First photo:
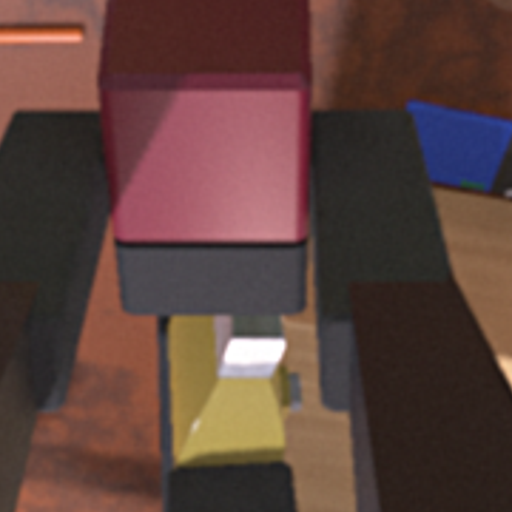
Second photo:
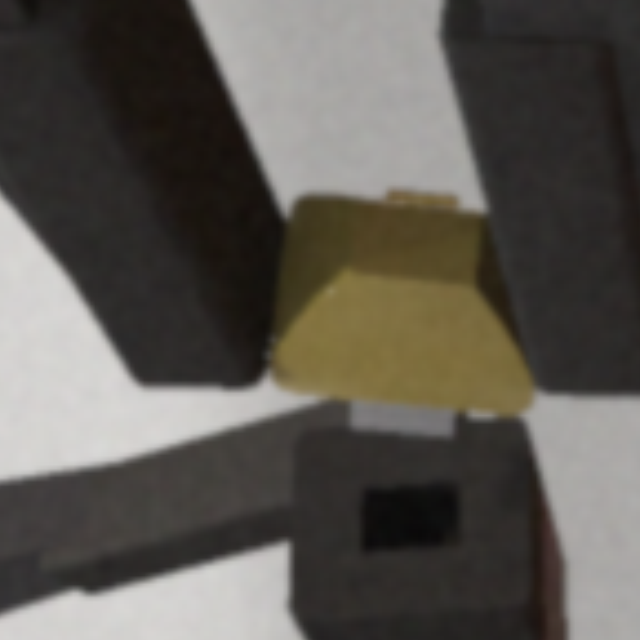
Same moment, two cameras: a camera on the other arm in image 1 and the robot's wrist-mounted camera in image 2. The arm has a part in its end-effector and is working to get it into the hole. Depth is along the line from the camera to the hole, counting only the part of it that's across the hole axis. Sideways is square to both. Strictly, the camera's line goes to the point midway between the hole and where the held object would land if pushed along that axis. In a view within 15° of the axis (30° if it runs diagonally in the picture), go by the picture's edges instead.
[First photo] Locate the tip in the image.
x=255, y=308
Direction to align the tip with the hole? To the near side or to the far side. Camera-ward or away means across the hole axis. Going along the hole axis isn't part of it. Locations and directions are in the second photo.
Near side
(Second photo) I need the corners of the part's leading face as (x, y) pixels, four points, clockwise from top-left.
x=358, y=360, x=458, y=370, x=451, y=438, x=351, y=429
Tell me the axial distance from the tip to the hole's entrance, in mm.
13.2 mm
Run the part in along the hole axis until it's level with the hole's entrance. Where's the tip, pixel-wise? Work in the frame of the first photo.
x=255, y=224
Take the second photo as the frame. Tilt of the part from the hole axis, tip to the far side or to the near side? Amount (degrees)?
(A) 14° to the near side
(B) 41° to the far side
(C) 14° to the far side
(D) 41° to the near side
C
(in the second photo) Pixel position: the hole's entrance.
x=410, y=515
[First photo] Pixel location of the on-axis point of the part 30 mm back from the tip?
x=213, y=423
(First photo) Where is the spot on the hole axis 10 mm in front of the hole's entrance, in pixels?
x=218, y=302
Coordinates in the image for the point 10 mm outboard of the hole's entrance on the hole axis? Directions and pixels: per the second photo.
x=388, y=461
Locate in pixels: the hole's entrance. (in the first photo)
x=216, y=237
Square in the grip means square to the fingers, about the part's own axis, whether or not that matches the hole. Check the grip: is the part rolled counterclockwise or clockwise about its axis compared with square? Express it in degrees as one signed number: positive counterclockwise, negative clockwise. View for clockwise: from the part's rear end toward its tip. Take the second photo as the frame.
-1
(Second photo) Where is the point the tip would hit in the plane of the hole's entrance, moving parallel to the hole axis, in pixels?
x=432, y=473
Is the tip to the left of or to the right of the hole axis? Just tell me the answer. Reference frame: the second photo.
Right
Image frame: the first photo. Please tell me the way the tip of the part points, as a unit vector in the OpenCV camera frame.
[0.18, -0.55, -0.82]
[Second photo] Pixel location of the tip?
x=405, y=399
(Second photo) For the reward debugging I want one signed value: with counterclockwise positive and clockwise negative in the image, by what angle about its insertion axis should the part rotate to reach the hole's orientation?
5°
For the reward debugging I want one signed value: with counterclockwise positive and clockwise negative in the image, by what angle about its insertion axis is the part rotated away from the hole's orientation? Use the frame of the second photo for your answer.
-5°
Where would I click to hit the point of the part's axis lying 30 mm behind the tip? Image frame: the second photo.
x=415, y=260
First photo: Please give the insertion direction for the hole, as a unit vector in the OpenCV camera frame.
[0.00, -0.71, -0.70]
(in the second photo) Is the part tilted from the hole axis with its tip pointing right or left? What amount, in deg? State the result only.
Left, 7°
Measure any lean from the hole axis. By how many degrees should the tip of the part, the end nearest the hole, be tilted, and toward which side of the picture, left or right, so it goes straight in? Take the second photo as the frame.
7° to the right
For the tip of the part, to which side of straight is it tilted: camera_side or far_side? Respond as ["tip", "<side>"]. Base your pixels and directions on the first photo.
["tip", "camera_side"]
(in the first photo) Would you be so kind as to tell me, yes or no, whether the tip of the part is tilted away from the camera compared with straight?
No
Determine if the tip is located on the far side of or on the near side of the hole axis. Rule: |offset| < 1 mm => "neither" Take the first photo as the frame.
Far side
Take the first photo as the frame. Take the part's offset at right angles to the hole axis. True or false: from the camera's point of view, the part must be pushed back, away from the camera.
False
